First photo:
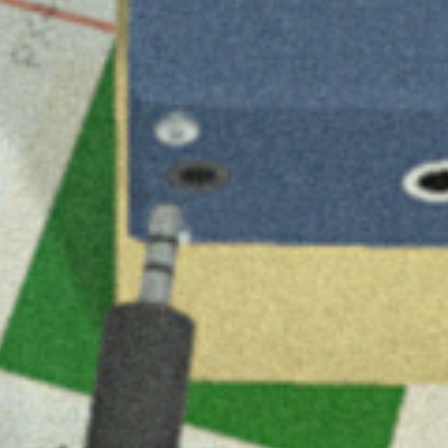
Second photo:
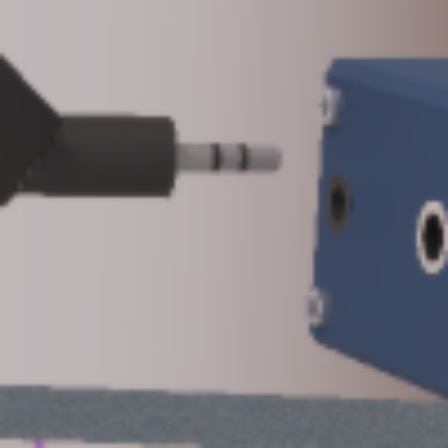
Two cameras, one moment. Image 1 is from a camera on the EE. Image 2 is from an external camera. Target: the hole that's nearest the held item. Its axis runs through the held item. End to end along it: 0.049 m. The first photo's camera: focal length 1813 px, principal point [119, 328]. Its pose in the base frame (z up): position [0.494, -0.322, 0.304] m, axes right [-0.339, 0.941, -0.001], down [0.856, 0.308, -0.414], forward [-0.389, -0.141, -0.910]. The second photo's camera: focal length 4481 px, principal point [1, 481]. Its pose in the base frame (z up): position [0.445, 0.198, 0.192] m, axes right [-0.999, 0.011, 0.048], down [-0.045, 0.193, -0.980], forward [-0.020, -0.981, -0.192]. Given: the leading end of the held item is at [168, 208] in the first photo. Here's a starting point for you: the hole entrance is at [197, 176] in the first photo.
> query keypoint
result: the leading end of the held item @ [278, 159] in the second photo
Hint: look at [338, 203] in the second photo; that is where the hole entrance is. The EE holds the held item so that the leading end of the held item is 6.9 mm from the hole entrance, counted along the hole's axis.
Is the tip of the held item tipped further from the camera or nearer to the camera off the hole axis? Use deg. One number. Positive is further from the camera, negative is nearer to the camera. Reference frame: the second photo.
-6.9
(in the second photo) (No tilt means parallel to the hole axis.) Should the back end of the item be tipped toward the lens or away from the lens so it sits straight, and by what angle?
Toward the lens, 6.9°
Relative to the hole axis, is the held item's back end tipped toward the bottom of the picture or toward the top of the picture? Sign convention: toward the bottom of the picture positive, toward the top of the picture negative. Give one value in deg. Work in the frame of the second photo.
-0.8
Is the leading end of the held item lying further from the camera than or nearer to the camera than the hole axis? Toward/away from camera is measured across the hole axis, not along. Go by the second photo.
Further
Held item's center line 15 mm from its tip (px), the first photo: [149, 330]
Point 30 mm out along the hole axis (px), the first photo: [196, 419]
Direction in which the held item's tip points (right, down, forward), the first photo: [0.14, -0.90, 0.41]
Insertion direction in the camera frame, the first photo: [0.02, -0.91, 0.41]
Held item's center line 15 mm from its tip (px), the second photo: [159, 157]
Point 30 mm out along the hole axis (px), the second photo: [109, 203]
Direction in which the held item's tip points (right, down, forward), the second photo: [0.98, 0.00, 0.21]
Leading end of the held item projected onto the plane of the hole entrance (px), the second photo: [329, 159]
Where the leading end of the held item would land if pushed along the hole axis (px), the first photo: [169, 153]
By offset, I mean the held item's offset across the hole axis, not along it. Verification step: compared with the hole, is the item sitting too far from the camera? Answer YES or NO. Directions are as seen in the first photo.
NO
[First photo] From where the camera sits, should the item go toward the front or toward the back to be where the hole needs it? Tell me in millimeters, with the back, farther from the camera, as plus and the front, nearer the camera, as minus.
+5.1 mm
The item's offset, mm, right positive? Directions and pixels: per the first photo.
-3.3 mm
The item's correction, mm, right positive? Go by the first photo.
3.3 mm
